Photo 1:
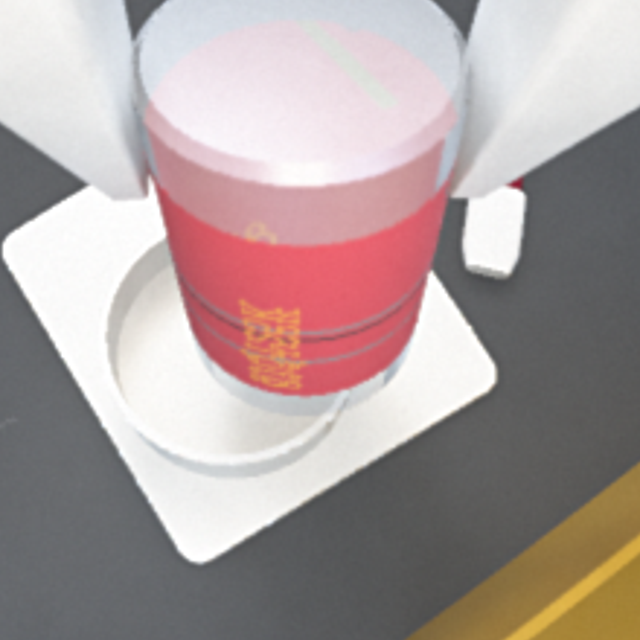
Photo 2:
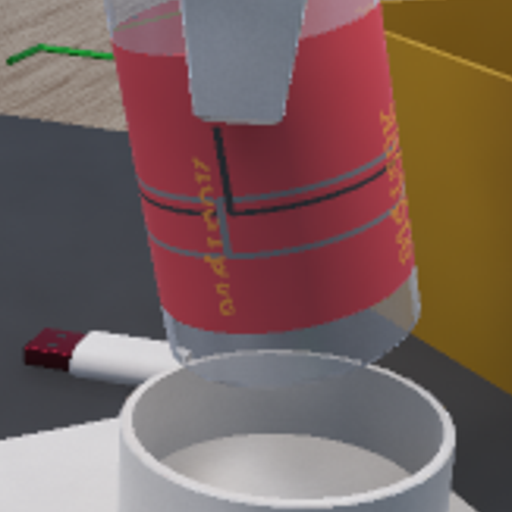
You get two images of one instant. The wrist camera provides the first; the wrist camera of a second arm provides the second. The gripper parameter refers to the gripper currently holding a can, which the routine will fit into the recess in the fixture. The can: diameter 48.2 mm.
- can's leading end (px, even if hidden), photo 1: (302, 317)
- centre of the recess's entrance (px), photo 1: (229, 331)
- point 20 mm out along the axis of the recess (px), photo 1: (226, 303)
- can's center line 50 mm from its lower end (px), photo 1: (301, 172)
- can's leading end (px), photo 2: (296, 331)
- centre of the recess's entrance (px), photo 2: (288, 419)
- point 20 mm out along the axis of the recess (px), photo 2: (295, 318)
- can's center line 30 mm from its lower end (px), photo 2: (273, 186)
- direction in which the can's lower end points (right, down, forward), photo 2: [0.13, 0.94, 0.31]
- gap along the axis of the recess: 11 mm
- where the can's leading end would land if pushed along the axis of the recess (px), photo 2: (293, 381)
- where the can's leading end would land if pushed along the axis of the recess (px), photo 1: (300, 332)

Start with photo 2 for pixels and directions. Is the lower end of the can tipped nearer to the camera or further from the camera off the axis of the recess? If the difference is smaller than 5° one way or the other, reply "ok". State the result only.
ok

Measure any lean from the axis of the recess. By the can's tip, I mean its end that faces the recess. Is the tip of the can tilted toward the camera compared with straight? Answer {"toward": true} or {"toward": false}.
{"toward": false}

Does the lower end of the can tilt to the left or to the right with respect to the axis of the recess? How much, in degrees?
right, 12°

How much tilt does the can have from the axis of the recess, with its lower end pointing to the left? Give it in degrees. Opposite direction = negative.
-12

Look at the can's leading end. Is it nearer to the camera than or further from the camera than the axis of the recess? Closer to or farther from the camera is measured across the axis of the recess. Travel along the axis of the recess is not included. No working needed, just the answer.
further
